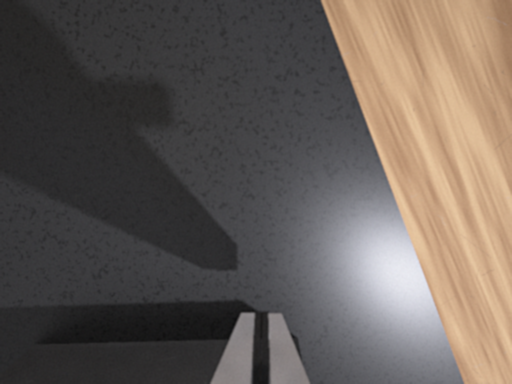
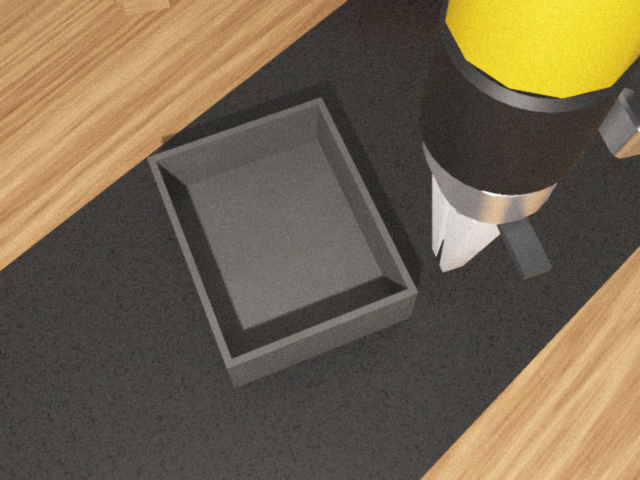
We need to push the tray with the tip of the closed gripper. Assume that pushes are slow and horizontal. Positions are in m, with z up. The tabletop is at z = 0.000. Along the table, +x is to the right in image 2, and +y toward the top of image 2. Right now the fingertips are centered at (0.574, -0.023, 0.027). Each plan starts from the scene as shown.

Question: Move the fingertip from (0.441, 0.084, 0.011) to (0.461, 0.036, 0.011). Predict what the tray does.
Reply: It slides along with almost no turn.

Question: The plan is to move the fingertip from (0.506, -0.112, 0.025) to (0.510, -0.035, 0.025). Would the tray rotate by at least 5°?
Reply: Yes

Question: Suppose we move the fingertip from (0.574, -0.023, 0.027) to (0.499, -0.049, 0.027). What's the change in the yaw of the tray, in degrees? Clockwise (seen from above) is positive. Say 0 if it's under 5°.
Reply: 28

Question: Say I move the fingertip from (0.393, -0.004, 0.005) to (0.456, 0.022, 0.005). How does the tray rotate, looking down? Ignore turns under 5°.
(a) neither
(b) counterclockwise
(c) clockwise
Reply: c

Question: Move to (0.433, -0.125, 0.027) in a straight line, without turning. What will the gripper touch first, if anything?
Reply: The tray

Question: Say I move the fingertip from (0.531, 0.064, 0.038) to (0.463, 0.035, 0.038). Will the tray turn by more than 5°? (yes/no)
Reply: yes

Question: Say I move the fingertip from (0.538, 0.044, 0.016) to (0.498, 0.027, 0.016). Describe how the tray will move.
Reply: It slides, and turns counterclockwise by about 5° (seen from above).

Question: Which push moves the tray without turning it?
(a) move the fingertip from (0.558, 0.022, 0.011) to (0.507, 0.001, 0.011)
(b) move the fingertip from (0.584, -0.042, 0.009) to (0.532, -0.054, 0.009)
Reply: (a)

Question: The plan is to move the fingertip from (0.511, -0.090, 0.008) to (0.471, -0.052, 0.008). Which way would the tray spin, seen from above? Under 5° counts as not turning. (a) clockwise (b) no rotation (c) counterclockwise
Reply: a

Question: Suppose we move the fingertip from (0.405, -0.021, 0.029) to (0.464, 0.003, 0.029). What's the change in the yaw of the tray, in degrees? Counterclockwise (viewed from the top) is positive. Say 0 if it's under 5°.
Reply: -11

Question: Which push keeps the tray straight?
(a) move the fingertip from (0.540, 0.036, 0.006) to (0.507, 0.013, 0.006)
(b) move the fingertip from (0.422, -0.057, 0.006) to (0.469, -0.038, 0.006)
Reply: (a)

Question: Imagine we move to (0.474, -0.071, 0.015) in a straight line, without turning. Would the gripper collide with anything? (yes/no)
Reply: yes

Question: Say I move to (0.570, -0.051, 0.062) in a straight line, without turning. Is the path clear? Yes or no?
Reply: Yes
